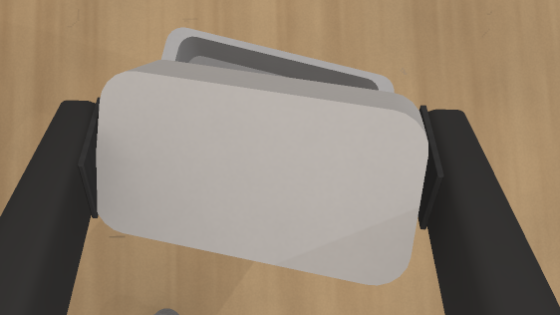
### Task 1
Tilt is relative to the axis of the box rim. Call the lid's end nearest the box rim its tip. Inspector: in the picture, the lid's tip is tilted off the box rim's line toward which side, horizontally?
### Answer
Right
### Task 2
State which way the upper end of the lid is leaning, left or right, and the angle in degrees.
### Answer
Left, 13 degrees
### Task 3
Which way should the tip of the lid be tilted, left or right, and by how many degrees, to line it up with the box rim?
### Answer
Left, 13 degrees
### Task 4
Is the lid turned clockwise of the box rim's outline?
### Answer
No.
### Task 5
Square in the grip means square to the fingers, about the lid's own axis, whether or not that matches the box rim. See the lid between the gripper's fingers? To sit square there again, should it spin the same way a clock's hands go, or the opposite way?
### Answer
It should spin the opposite way to a clock's hands, by 5°.
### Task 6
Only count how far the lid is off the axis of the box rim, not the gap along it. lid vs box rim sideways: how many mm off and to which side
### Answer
1.0 mm, left
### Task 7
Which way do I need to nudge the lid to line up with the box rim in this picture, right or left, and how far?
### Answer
Right, 1.0 mm
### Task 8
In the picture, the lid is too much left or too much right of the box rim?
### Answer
Too much left
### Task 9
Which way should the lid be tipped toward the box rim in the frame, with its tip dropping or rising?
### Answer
dropping
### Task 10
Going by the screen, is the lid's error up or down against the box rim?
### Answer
The error is down on the screen.
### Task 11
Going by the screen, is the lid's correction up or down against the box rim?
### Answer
The correction is up on the screen.
